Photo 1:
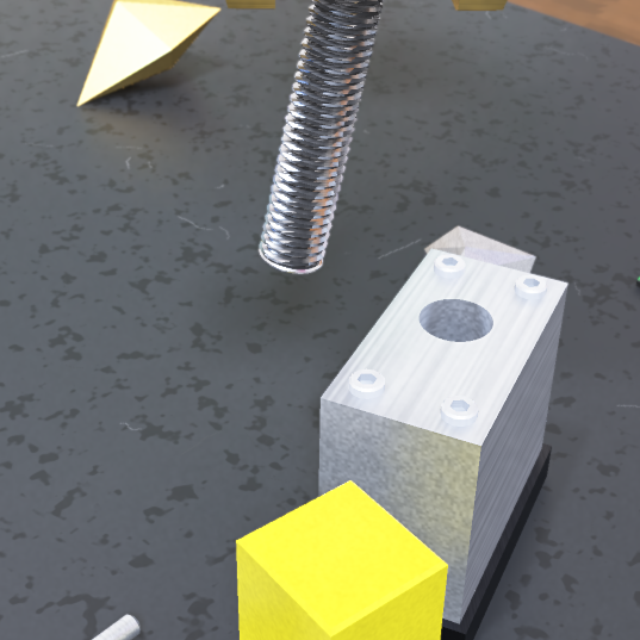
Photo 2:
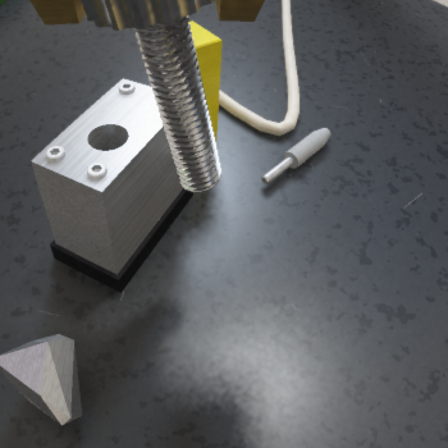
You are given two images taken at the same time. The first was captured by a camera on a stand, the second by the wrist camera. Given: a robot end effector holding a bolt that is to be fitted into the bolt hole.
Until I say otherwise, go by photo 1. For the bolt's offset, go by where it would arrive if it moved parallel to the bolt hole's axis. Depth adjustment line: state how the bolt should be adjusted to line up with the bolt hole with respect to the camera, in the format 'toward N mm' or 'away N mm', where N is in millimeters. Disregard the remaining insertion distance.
toward 15.2 mm

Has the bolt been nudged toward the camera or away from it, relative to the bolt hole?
Away from it

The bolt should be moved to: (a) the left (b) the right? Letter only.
b

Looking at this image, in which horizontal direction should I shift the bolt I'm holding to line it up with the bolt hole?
To the right.

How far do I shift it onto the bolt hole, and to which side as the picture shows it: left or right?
29.8 mm to the right

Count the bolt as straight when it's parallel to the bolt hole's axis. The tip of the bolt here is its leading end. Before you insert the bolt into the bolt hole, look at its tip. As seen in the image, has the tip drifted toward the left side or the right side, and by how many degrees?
The left side, 11 degrees

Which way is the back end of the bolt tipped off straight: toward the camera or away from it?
The back end is tipped away from the camera.

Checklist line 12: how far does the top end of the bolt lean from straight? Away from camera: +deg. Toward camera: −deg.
4°
